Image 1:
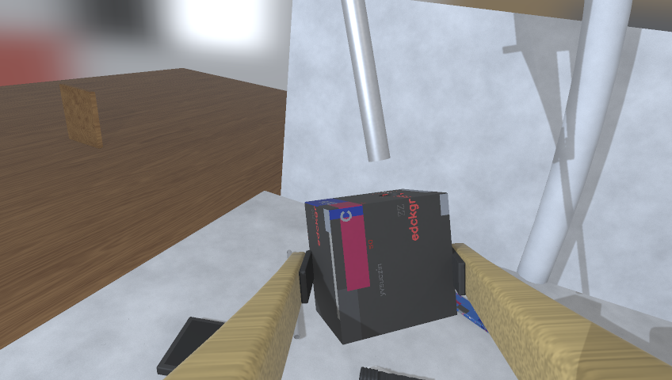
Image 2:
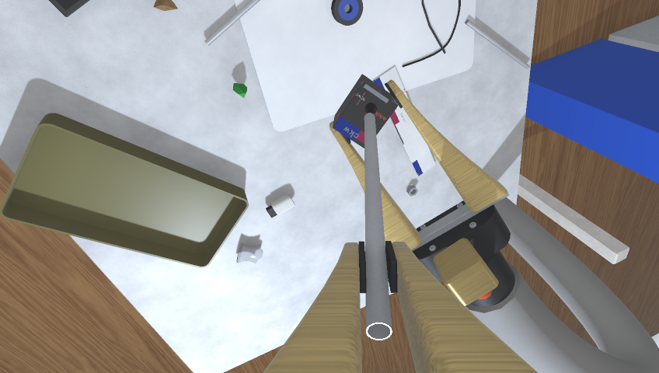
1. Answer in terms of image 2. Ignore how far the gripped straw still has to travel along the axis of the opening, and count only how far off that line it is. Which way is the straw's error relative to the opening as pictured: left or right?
Left
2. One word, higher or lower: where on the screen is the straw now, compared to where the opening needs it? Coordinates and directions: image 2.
lower
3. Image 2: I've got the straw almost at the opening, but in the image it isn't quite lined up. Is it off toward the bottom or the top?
bottom
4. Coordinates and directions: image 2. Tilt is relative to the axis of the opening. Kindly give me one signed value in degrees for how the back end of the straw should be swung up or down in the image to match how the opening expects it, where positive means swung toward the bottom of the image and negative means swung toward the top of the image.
-6°
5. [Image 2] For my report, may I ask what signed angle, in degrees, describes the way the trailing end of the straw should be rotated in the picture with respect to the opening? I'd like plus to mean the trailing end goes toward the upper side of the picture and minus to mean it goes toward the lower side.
+6°
